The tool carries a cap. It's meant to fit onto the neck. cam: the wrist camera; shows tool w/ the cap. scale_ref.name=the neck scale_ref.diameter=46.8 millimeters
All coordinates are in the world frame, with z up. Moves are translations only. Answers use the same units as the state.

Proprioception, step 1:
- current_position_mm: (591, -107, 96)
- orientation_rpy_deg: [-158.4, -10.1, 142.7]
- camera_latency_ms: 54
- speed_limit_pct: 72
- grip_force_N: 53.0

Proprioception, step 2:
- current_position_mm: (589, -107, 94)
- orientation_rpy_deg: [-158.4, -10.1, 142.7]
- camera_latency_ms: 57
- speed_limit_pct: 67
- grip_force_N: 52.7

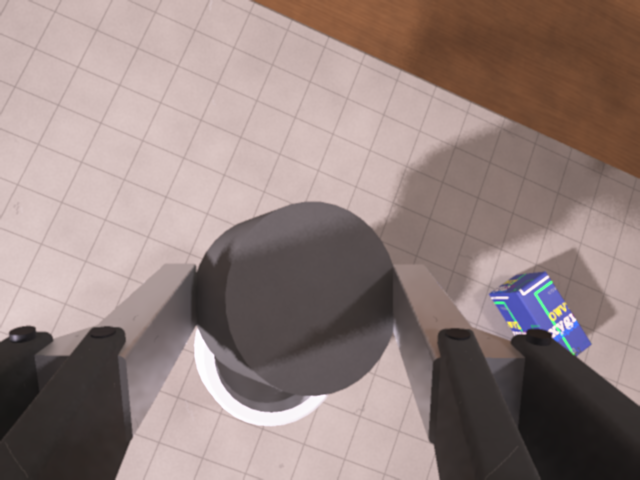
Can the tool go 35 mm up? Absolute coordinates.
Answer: (589, -107, 129)
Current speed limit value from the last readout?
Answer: 67%
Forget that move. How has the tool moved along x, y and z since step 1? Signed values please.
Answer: (-2, 0, -2)
